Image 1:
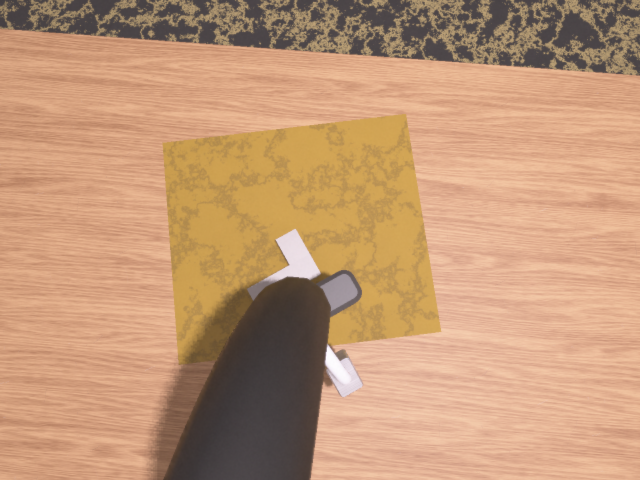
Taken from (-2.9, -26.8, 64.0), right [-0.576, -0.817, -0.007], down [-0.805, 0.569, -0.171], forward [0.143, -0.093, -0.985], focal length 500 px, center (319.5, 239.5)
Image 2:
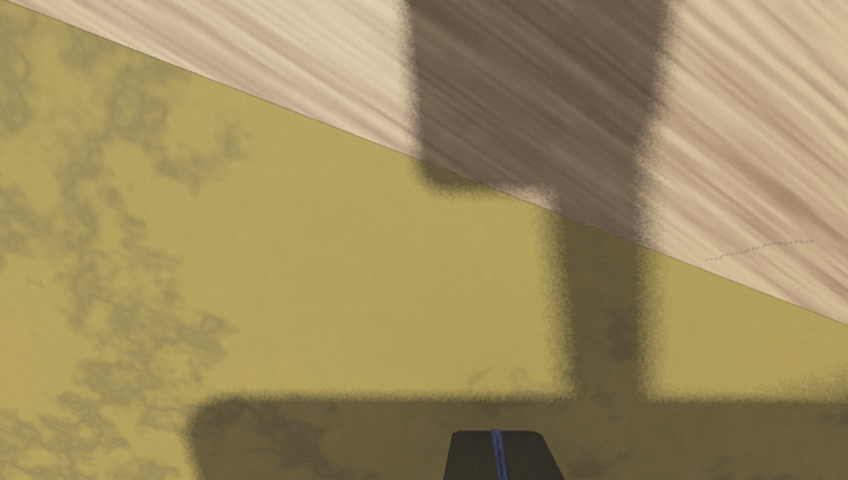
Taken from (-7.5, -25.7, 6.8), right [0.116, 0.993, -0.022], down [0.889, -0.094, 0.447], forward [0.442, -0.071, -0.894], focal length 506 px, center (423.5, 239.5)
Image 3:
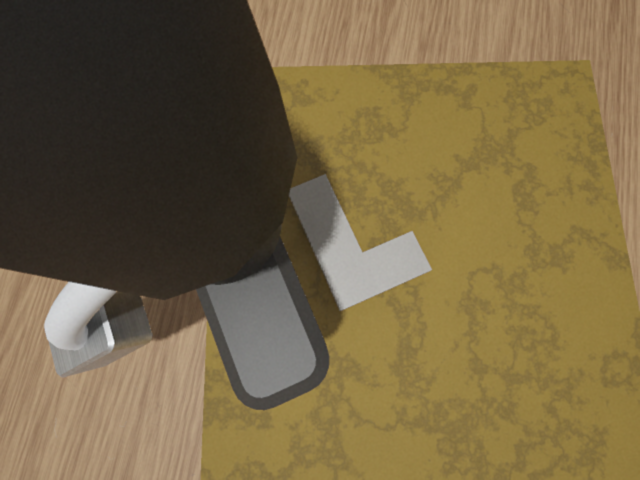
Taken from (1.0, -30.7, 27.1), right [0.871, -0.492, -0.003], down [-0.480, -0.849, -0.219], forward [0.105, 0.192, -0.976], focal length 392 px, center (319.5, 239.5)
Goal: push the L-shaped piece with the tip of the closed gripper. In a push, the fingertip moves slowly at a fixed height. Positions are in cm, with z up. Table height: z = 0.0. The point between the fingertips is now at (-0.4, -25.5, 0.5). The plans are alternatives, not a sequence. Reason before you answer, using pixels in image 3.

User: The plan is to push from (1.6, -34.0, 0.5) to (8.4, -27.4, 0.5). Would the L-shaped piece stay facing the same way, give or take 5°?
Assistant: Center of mass: (350, 247)
Path: (355, 368) to (391, 232)
Looking along the push, its line passes 2.4 cm right of the center of mass.
Pushing on the right turns it counterclockwise.
Answer: No

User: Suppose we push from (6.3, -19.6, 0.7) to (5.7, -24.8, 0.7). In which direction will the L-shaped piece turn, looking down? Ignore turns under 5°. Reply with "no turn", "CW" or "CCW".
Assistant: Center of mass: (350, 247)
Path: (309, 155) to (338, 218)
Looking along the push, its line passes 0.1 cm left of the center of mass.
That leaves almost no lever to turn it.
Answer: no turn

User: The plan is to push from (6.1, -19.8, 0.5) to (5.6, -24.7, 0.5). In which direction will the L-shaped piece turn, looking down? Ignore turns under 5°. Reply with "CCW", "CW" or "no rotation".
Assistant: Center of mass: (350, 247)
Path: (309, 159) to (337, 219)
The line of the push goes through the center of mass.
That leaves almost no lever to turn it.
Answer: no rotation

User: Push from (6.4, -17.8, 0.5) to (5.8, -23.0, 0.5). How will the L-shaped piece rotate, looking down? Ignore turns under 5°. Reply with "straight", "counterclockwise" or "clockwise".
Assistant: Center of mass: (350, 247)
Path: (298, 135) to (327, 198)
The line of the push goes through the center of mass.
That leaves almost no lever to turn it.
Answer: straight

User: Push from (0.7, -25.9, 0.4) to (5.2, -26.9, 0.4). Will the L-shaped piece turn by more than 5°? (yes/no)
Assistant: Center of mass: (350, 247)
Path: (283, 267) to (348, 248)
The line of the push goes through the center of mass.
That leaves almost no lever to turn it.
Answer: no

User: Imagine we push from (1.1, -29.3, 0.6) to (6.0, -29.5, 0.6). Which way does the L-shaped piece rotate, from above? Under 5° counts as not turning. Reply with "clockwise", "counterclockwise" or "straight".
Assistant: Center of mass: (350, 247)
Path: (312, 308) to (377, 275)
Looking along the push, its line passes 2.6 cm right of the center of mass.
Pushing on the right turns it counterclockwise.
Answer: counterclockwise
